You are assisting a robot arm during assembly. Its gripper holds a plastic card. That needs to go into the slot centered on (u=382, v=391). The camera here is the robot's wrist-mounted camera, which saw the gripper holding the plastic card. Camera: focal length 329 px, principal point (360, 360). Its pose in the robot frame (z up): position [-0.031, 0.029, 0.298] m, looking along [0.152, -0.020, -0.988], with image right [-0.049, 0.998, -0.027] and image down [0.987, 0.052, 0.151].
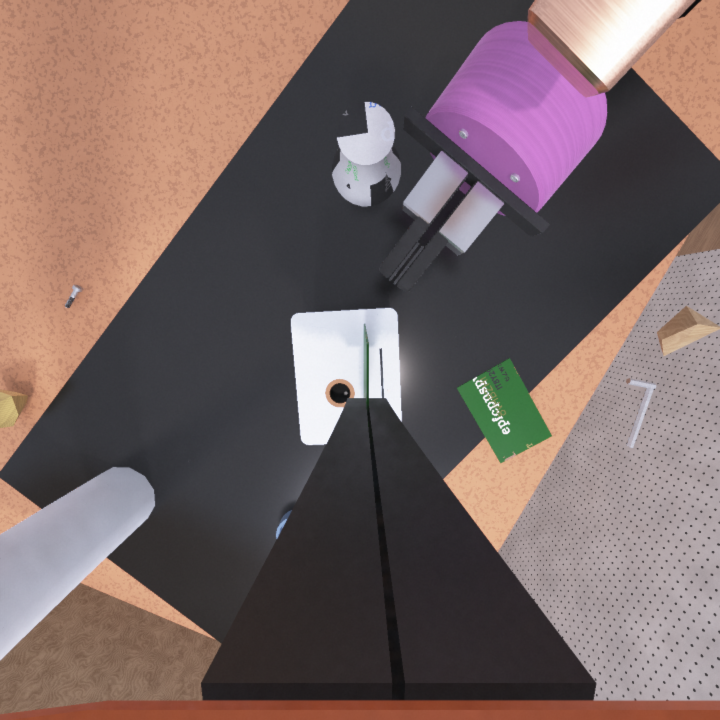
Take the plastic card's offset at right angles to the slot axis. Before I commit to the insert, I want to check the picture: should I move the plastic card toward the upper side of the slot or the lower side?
Move it toward the lower side in the picture.

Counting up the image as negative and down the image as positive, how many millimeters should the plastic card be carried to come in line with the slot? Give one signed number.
+15.7 mm

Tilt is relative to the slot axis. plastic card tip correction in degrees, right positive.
2

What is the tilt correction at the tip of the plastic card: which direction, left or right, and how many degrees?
Right, 2°

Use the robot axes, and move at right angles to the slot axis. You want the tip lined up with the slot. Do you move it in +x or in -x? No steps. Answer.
+x

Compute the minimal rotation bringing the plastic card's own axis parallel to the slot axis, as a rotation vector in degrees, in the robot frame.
[2, -2, 0]

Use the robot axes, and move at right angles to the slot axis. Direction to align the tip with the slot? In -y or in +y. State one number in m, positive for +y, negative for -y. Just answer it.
0.0123

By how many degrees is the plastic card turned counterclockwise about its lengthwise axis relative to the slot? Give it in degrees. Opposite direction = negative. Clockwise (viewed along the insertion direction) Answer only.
-3

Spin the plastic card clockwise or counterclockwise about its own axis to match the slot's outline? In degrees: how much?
3° counterclockwise

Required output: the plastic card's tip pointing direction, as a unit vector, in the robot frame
[-0.04, -0.03, -1.00]

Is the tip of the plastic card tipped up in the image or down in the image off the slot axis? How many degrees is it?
2° up

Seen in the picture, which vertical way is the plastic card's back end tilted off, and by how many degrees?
Down, 2°
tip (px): (364, 367)

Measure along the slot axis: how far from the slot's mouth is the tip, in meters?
Hard to tell from nearly end-on: roughly 0.0000 to 0.0140 m. A side view would help.
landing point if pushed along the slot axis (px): (364, 366)
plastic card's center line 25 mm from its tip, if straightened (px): (363, 374)
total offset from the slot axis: 0.0195 m
